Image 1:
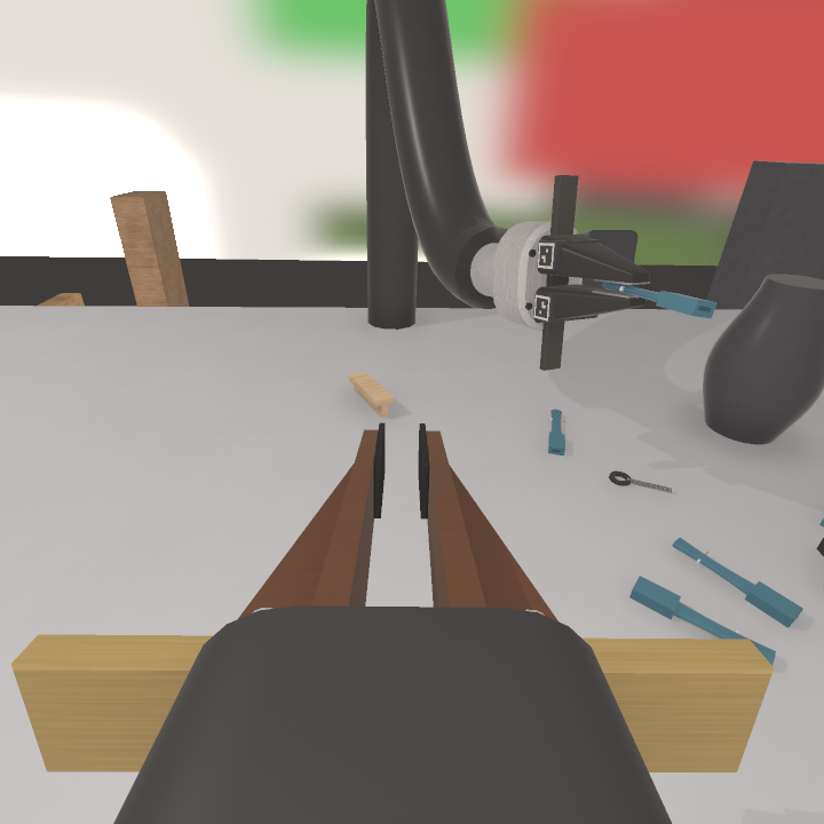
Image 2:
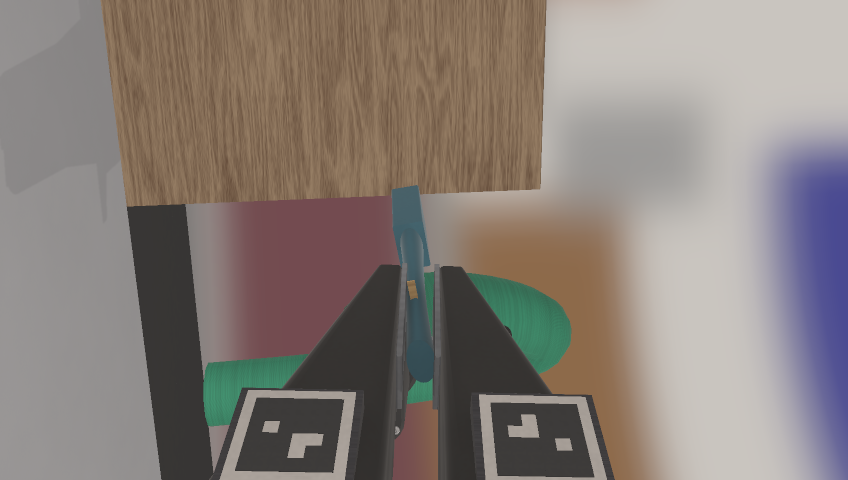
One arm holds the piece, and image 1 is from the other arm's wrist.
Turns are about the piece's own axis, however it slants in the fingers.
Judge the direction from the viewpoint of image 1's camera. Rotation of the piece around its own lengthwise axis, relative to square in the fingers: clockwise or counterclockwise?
clockwise
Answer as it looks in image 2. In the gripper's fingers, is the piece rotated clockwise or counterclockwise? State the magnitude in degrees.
10.6 degrees counterclockwise
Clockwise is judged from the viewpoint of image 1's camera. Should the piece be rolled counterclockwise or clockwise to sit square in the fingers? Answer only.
counterclockwise
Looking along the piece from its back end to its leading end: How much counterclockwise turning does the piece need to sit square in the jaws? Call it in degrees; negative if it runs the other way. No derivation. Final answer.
-10.6
